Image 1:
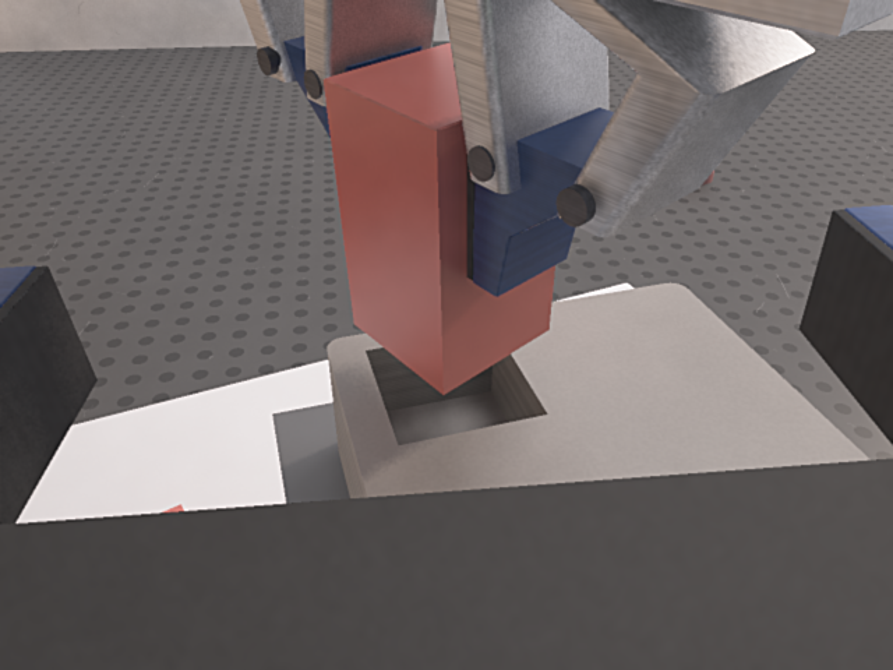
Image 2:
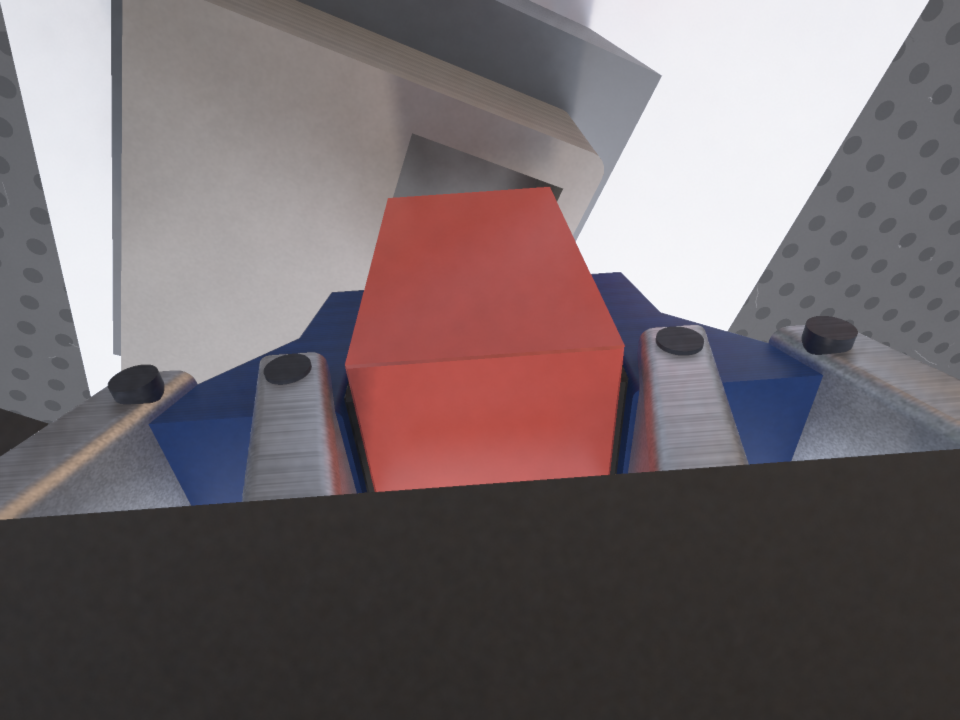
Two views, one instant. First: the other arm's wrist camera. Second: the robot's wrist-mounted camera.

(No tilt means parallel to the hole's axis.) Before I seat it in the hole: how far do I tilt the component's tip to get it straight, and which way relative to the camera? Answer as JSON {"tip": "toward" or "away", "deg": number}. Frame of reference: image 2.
{"tip": "toward", "deg": 3.0}
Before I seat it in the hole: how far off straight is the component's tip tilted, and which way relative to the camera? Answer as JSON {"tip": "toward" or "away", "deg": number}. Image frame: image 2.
{"tip": "away", "deg": 3.0}
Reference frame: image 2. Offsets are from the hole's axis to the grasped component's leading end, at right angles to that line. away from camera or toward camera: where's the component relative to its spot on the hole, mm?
away from camera, 0.8 mm
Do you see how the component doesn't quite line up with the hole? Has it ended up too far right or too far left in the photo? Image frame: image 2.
It's ended up too far right.
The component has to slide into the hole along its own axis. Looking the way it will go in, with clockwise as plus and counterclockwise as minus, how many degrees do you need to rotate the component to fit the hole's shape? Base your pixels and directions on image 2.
+23.9°
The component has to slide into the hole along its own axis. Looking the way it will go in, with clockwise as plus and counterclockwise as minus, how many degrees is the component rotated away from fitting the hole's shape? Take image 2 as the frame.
-23.9°
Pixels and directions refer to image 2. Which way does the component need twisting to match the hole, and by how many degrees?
Clockwise, 23.9°
